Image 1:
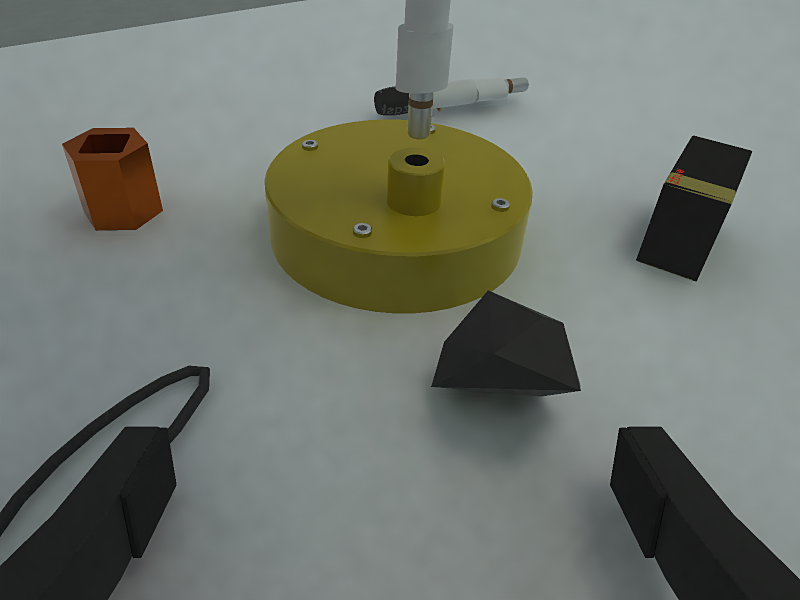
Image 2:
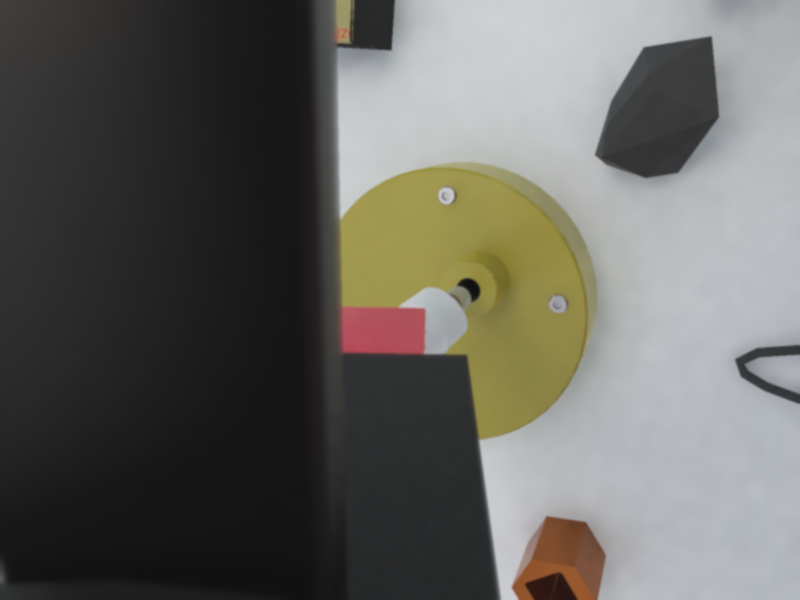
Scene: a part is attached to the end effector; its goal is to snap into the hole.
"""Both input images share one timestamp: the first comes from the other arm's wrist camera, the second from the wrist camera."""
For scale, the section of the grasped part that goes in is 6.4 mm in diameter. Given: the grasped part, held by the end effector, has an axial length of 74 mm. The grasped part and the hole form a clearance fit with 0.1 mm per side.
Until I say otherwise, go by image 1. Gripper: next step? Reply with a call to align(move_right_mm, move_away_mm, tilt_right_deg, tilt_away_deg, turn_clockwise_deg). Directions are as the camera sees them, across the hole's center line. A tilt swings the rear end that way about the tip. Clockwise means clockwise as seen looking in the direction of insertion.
align(0.0, 0.0, 0, 0, 0)
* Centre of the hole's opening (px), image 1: x=416, y=160
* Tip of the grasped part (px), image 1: x=418, y=134
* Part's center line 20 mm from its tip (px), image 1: x=423, y=61
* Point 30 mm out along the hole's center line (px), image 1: x=424, y=52
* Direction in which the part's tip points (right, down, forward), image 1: [-0.04, 0.77, 0.64]
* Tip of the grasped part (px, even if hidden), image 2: x=459, y=297
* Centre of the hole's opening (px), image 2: x=468, y=290
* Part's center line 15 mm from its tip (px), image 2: x=441, y=312
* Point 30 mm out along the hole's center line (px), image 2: x=431, y=321
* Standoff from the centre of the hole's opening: 8 mm
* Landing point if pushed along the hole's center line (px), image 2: x=468, y=290
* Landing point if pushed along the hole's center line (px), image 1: x=416, y=160
